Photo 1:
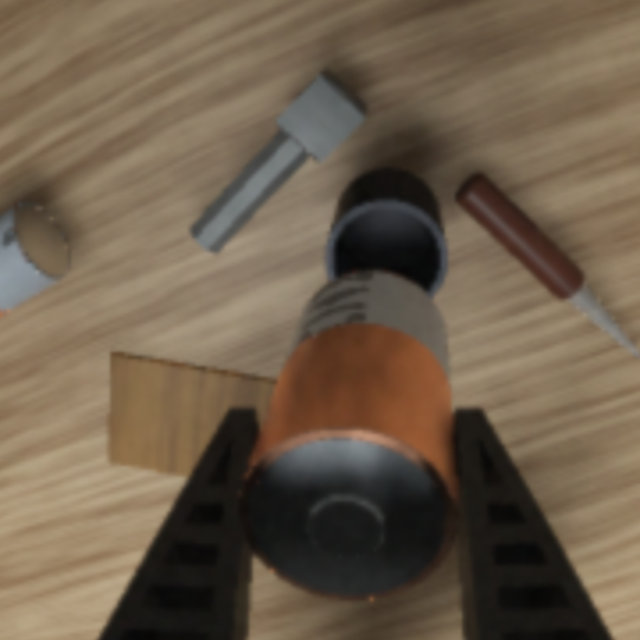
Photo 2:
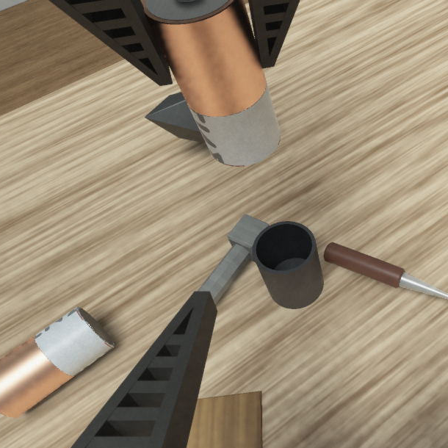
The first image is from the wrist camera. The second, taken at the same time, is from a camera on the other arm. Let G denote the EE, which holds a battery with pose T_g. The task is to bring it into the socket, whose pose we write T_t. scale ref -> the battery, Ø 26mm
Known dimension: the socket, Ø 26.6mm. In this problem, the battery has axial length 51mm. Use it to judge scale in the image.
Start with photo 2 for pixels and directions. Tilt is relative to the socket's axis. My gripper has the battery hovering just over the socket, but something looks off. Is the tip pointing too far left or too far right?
Too far right.
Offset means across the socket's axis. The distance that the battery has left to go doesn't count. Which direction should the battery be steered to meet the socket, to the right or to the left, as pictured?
It should be steered to the right.
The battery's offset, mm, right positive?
-1.5 mm
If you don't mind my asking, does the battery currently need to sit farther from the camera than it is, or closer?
closer
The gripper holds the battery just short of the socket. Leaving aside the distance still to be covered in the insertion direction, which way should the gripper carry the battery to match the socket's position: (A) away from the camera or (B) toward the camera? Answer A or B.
B
